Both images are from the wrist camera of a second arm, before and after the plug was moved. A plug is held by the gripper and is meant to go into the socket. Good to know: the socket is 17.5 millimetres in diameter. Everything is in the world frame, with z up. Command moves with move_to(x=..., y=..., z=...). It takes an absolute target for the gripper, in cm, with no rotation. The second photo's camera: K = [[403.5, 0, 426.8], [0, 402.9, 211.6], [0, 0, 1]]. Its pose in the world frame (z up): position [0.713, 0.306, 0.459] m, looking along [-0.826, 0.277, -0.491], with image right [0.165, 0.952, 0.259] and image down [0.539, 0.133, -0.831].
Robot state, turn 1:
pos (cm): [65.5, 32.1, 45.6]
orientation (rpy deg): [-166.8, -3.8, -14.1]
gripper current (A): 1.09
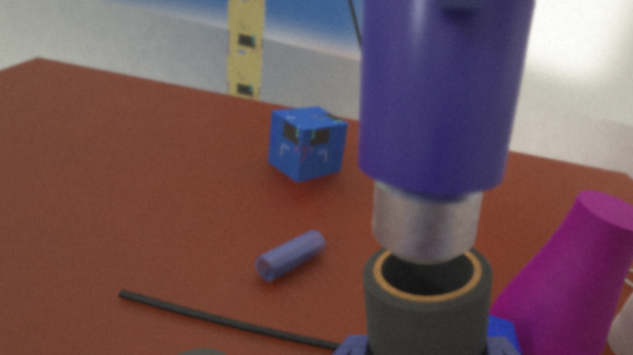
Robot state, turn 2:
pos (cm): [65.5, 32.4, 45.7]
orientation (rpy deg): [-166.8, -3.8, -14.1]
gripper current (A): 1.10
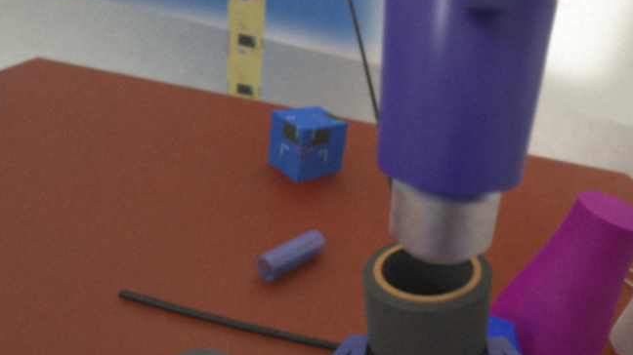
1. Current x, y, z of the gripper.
[65.5, 32.4, 45.7]
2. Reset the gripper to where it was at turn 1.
move_to(x=65.5, y=32.1, z=45.6)
